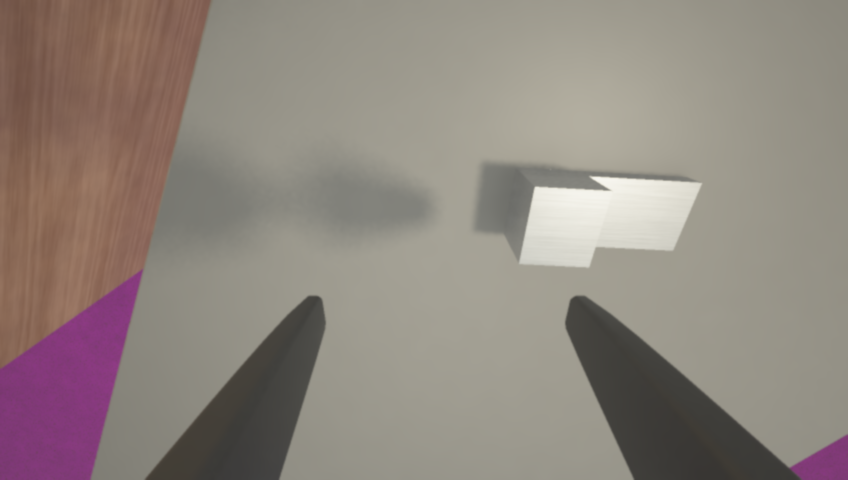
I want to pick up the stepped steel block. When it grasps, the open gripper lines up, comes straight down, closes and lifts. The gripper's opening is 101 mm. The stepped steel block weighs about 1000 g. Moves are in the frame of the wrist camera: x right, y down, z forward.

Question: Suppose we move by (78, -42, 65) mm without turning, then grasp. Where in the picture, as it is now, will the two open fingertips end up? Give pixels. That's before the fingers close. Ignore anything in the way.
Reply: (485, 219) and (651, 219)

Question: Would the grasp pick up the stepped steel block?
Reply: Yes.
